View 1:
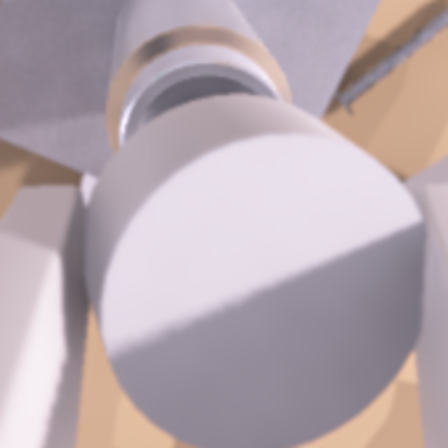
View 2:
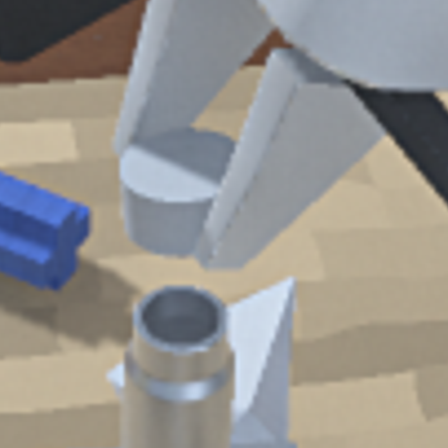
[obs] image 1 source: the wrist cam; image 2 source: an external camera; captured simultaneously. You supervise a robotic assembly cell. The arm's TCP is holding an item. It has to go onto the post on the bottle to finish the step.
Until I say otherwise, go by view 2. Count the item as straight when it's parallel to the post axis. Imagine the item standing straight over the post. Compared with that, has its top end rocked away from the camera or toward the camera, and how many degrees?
Away from the camera, 8 degrees.
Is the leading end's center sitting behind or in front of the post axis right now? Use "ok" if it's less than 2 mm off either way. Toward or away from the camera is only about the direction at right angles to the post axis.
ok
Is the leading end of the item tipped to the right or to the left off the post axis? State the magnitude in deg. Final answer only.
5° right
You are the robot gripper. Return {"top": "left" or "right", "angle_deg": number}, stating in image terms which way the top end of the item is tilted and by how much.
{"top": "left", "angle_deg": 5}
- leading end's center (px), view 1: [229, 237]
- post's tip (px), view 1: [208, 146]
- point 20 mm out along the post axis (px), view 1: [222, 200]
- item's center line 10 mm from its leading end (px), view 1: [260, 279]
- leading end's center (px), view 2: [187, 220]
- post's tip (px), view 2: [181, 317]
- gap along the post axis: 28.9 mm
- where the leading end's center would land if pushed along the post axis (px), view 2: [184, 316]
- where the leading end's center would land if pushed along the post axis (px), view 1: [207, 151]
